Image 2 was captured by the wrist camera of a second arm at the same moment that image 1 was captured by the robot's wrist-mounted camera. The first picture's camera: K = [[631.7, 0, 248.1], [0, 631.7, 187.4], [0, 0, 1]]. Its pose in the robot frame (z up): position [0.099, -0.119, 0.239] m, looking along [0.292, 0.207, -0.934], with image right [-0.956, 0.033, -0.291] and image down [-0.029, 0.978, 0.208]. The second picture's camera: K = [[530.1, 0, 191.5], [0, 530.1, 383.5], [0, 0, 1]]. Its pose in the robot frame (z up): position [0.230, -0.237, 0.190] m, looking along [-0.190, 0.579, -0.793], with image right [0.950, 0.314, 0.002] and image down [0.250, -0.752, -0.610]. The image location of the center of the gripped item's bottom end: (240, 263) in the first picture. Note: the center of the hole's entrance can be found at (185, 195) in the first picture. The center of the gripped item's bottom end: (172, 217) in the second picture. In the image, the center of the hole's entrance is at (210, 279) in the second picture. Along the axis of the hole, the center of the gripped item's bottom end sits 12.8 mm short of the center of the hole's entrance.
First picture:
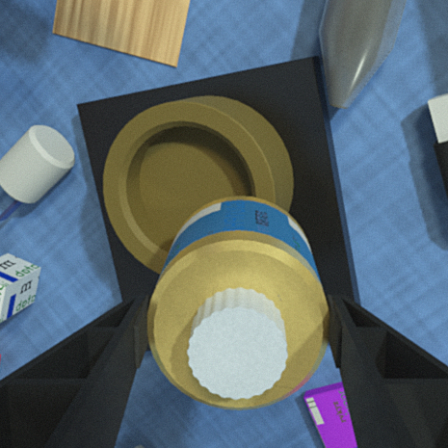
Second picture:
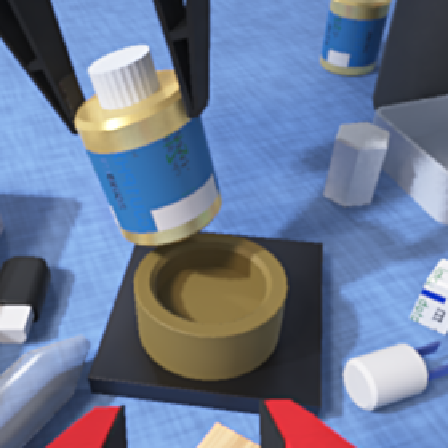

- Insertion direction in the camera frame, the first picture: [0.29, -0.21, 0.93]

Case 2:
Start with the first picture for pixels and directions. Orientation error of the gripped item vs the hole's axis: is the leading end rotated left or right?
Left

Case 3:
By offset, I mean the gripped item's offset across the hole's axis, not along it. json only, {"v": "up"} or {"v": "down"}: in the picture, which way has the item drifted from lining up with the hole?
{"v": "down"}
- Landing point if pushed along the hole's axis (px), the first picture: (252, 251)
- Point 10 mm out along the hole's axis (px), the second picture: (211, 261)
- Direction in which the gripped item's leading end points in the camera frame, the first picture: [0.00, -0.21, 0.98]
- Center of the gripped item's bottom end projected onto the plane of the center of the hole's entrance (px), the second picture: (172, 241)

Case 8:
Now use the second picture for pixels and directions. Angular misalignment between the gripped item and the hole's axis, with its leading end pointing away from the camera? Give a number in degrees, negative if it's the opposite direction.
-6
